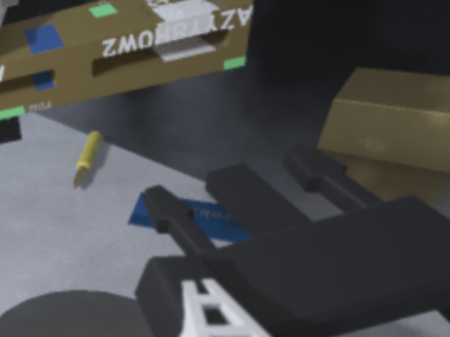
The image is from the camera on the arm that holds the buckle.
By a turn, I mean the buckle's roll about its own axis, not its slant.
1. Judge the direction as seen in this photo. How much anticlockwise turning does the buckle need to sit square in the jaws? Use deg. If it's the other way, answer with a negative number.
-13
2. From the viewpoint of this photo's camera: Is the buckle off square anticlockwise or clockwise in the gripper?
Anticlockwise
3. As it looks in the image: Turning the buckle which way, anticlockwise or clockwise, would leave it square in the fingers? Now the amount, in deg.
Clockwise, 13°
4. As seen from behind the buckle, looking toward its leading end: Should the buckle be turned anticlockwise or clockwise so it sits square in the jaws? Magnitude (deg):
Clockwise, 13°
